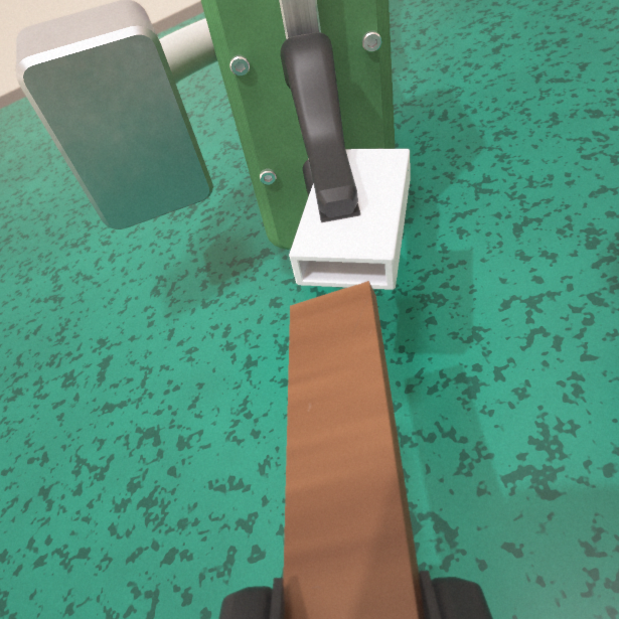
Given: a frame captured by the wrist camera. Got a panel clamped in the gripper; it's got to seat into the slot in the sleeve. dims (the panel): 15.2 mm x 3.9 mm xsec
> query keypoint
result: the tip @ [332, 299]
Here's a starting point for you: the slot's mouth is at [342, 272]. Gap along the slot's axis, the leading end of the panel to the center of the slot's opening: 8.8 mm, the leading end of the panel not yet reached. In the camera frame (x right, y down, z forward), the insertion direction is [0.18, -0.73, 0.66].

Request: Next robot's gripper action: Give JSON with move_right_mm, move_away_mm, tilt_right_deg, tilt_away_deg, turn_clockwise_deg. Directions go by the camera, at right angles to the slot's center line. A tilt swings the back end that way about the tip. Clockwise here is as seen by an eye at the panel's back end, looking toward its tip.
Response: {"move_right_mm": 0.6, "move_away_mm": 1.9, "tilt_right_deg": -12, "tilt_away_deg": 8, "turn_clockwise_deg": 15}
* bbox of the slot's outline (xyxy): [298, 261, 386, 284]
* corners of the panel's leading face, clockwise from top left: [290, 304], [369, 279], [375, 294], [298, 318]
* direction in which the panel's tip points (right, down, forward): [-0.04, -0.66, 0.75]
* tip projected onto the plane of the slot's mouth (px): [340, 265]
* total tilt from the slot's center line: 14.2°
